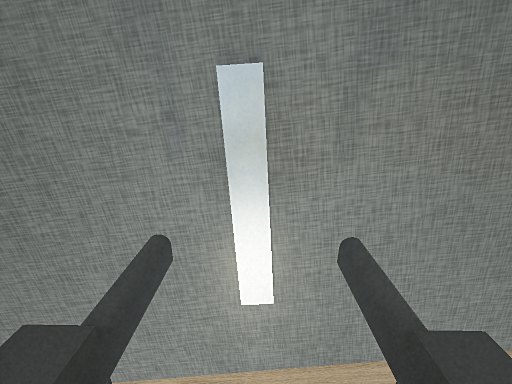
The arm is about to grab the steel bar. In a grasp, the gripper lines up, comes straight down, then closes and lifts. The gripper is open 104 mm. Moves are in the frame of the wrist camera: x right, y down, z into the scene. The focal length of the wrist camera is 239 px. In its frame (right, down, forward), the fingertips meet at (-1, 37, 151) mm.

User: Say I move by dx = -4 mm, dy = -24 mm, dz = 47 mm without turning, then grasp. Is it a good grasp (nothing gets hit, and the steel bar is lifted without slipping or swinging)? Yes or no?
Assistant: Yes
